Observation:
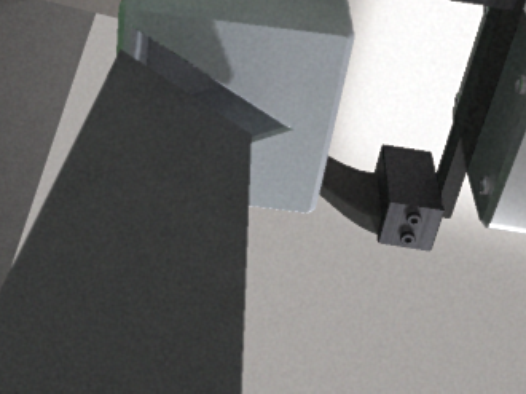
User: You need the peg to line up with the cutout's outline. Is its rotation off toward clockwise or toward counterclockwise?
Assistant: It's off toward counterclockwise.
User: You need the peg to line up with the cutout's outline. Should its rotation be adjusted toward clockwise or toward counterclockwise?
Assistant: It should be adjusted toward clockwise.
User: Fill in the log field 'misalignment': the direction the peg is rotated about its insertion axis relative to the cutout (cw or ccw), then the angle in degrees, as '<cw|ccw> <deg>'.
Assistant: ccw 2
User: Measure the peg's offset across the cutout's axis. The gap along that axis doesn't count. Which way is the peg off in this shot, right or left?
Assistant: It's off to the left.
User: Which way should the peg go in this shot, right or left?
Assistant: It should go right.
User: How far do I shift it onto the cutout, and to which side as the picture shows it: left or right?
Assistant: 5 mm to the right
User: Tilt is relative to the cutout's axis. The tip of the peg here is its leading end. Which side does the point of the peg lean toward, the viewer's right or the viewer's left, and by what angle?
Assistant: The viewer's right, 2°
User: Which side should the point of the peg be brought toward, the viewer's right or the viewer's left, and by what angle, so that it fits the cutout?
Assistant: The viewer's left, 2°
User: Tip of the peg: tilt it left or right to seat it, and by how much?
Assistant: Left by 2°
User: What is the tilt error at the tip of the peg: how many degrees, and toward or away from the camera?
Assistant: 10° away from the camera
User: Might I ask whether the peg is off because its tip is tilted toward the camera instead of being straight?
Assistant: No
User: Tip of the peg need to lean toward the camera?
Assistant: Yes
